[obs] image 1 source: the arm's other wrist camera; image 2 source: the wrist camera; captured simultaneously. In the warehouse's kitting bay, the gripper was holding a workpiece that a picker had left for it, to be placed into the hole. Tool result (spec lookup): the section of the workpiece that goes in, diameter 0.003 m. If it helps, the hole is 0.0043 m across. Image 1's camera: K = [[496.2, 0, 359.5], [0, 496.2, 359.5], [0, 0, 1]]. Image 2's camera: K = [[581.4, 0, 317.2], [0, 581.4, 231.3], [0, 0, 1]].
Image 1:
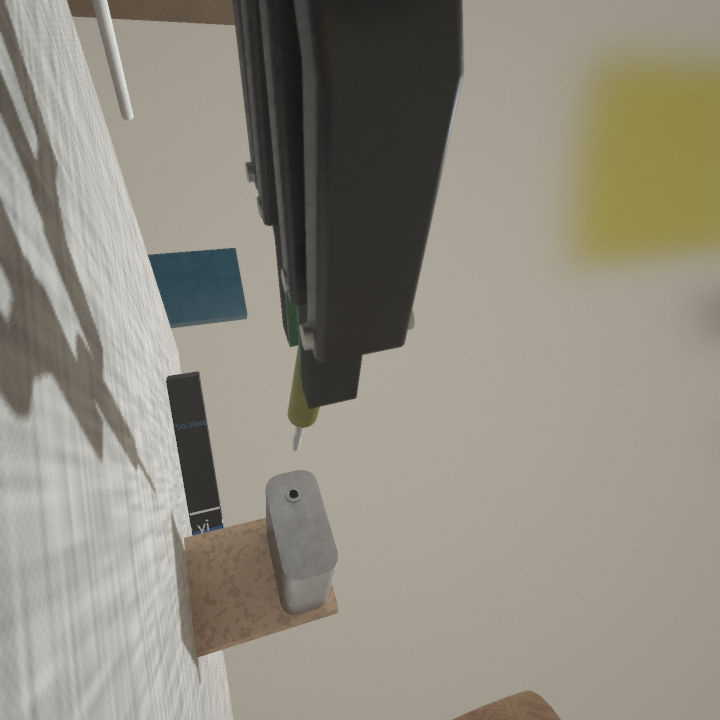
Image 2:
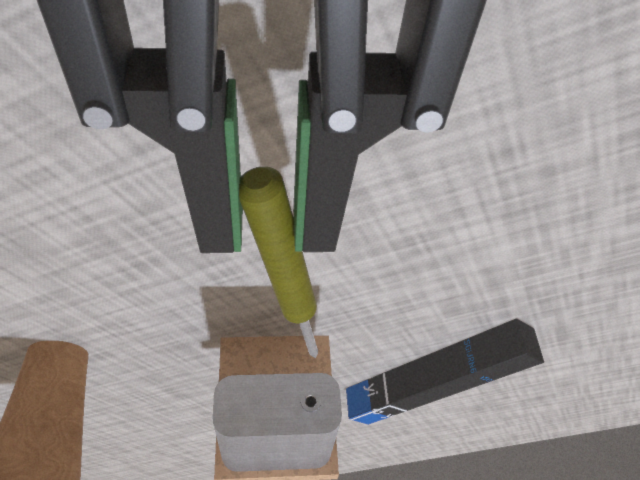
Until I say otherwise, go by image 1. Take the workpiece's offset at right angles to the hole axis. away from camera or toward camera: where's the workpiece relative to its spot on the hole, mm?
toward camera, 0.9 mm

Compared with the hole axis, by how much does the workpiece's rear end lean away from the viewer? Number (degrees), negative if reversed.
-11

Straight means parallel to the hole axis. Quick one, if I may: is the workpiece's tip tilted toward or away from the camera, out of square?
Away

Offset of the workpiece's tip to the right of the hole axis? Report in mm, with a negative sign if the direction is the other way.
-1.0

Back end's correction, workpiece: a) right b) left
b

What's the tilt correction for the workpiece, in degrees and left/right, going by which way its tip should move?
3° right

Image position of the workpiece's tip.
[294, 451]

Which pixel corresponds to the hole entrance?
[293, 493]

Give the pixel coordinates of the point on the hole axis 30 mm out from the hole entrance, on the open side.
[296, 459]

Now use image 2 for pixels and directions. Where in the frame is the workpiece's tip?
[315, 357]

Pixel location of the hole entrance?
[310, 401]

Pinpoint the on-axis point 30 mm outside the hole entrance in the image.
[315, 370]

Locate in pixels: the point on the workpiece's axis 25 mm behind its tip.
[304, 323]

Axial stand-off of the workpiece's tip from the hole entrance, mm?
38.1 mm

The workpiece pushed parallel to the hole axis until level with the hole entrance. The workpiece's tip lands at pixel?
[309, 398]

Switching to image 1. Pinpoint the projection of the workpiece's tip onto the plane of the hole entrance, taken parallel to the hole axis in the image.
[291, 495]
